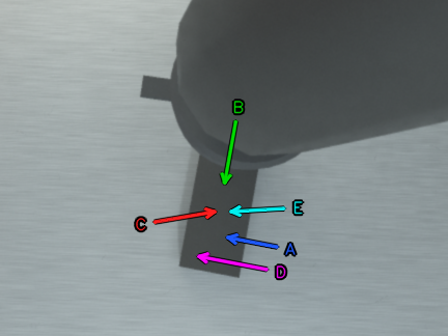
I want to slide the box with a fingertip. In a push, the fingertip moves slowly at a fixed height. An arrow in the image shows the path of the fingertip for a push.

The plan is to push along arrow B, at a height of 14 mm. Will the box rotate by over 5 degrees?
No.

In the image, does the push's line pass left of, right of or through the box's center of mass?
Through it
